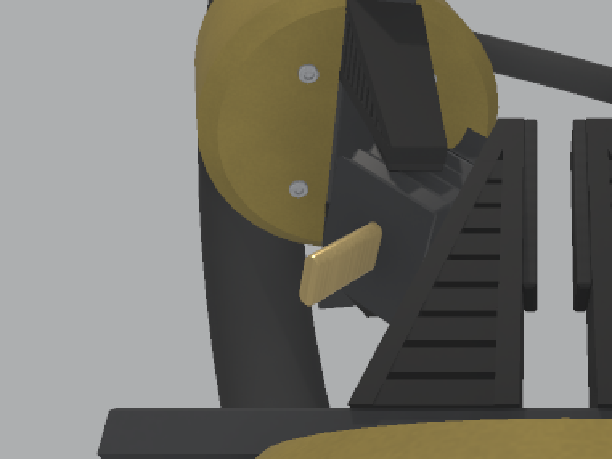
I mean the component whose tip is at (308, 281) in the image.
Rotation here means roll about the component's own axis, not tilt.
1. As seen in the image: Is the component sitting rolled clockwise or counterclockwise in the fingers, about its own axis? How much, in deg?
Clockwise, 4°

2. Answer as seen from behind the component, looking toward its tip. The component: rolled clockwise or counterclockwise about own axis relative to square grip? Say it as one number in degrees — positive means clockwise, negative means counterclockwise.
-4
